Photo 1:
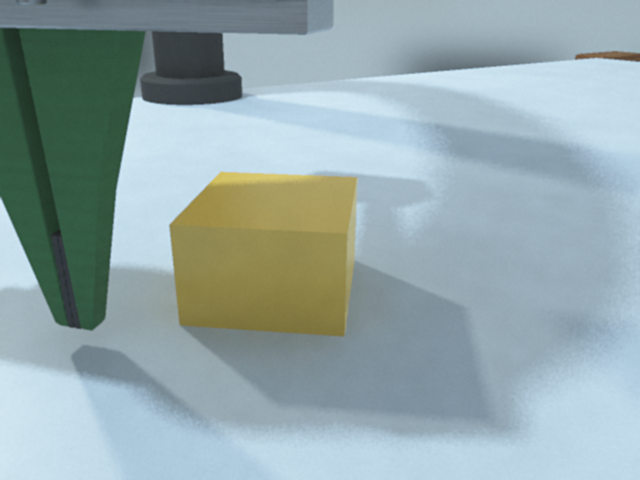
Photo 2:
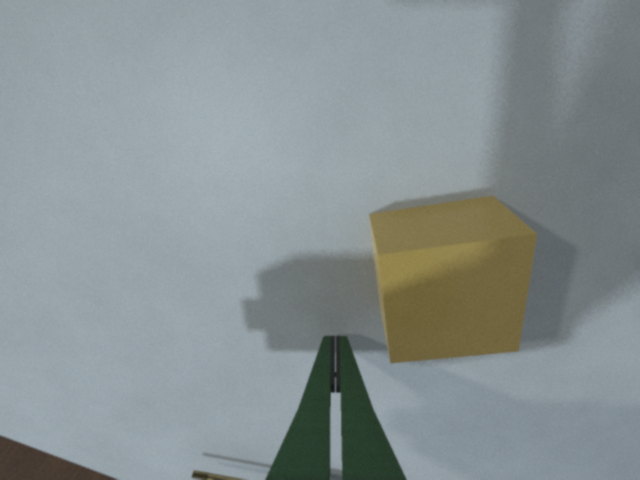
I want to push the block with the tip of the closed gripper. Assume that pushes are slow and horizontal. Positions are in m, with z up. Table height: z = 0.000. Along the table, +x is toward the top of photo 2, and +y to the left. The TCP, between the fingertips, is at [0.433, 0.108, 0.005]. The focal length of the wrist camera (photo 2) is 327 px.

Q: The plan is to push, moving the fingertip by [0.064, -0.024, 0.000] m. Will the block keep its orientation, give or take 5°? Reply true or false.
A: false

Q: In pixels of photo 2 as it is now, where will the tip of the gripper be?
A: [402, 217]

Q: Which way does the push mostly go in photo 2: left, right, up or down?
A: up

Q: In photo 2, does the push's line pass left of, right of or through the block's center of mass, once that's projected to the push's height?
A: Left of it
